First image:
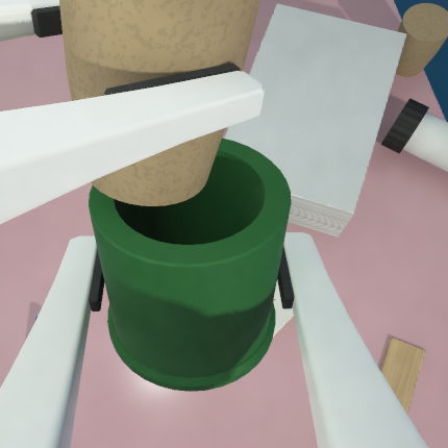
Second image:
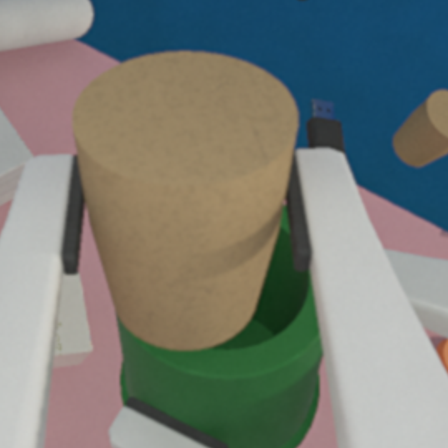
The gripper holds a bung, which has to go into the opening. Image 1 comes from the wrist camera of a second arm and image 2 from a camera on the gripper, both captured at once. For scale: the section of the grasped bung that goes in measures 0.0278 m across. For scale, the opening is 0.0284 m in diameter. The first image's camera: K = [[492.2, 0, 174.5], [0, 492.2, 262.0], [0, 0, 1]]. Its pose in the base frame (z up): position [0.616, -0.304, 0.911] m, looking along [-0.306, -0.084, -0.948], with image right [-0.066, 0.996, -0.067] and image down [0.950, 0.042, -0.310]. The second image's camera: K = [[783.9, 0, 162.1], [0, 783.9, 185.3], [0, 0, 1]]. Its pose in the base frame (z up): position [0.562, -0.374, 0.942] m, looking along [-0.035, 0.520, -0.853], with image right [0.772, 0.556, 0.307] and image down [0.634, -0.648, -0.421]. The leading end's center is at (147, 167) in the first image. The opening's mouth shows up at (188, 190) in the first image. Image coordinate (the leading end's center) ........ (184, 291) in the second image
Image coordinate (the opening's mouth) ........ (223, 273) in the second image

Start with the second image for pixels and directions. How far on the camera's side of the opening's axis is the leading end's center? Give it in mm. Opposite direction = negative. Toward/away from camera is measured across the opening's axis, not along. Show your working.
The second image: leading end at (184, 291), opening at (223, 273)
The first image: leading end at (147, 167), opening at (188, 190)
Let g be the gap along the axis, d the offset away from the second image's camera, and s the offset to the right in the second image
s ≈ -6.5 mm
In the second image it looks -3.1 mm out along the axis: 0.56 g + 0.83 d + 0.04 s = -3.1
In the first image it looks -7.8 mm across the axis (right is positive): 0.89 d + 0.45 s = -7.8
Solving: g = 3.0 mm, d = -5.5 mm
So: 5.5

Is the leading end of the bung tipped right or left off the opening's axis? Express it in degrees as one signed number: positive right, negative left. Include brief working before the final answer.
Leading end at (184, 291)
30 mm back along its center line: (184, 144)
If it were straight, that would be at (181, 167)
The difference has a component of 2.4 px right
At about 7.51 px/mm, that's 2.4 / 7.51 = 0.3 mm
Its rear end leans asin(0.3 / 30) = 1° that way, so its leading end points left
So: -1

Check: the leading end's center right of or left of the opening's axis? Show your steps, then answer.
Leading end at (184, 291), opening at (223, 273)
Gap along the axis ≈ 3.1 mm
Pushed straight in, it lands at (184, 301)
Its miss has a component of 39.0 px left
Scale that way ≈ 6.05 px/mm
Offset = 39.0 / 6.05 = 6.4 mm
So: left

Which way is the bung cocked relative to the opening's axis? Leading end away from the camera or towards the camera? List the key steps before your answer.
Leading end at (184, 291)
30 mm back along its center line: (184, 144)
If it were straight, that would be at (181, 167)
The difference has a component of 24.4 px away from the camera
At about 5.56 px/mm, that's 24.4 / 5.56 = 4.4 mm
Its rear end leans asin(4.4 / 30) = 8° that way, so its leading end points towards the camera
So: towards
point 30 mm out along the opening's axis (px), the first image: (186, 26)
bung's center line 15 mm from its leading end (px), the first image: (152, 91)
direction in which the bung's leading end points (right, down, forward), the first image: [-0.10, 0.71, 0.70]
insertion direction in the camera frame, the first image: [0.03, 0.67, 0.74]
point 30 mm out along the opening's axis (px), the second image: (229, 152)
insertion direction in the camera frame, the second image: [0.04, 0.64, 0.76]
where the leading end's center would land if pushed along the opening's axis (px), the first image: (148, 180)

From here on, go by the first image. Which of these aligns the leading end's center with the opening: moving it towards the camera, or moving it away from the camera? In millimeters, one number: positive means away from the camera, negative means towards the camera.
-3.7

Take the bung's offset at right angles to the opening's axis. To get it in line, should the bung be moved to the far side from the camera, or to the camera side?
To the camera side, 3.7 mm.
